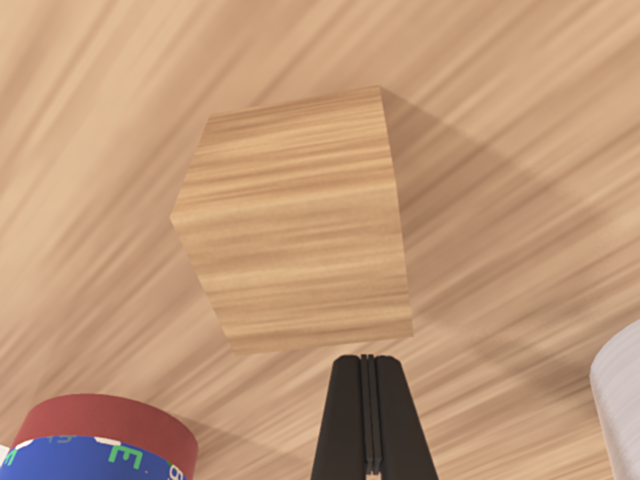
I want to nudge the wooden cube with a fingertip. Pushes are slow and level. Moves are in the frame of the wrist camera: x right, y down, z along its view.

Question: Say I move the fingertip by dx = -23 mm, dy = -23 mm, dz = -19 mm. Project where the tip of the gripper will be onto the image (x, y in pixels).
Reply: (256, 266)

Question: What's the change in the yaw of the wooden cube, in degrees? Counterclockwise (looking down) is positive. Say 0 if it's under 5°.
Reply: -25

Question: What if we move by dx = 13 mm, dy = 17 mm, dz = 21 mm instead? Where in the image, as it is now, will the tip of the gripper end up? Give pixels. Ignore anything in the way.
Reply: (408, 406)

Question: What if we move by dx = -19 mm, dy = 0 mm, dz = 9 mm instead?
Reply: (285, 353)
